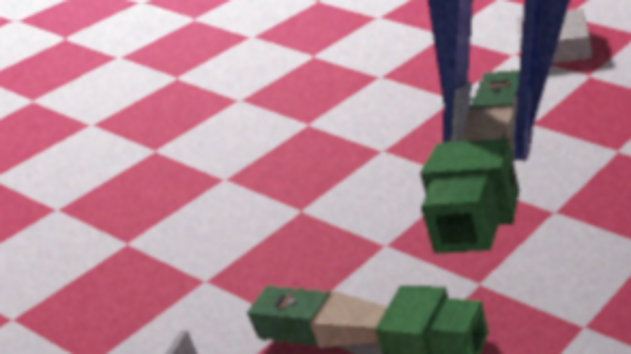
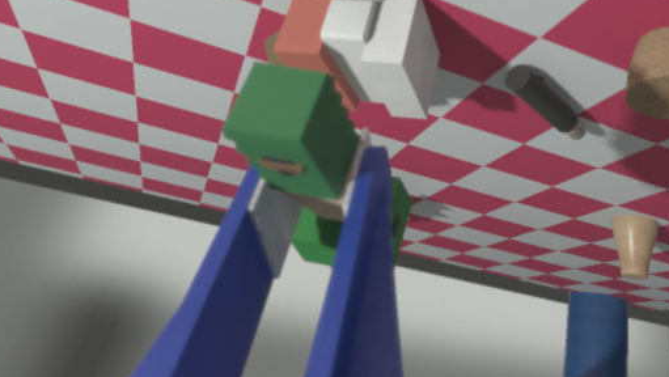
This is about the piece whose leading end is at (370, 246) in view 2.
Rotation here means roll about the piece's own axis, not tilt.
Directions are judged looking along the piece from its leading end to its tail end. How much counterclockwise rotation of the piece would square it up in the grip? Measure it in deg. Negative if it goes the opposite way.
-11.2
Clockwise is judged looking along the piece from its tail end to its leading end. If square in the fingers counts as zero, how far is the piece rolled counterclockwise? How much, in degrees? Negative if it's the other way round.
-11.2
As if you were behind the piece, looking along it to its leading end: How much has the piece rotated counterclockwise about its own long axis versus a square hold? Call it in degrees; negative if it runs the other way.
-11.2
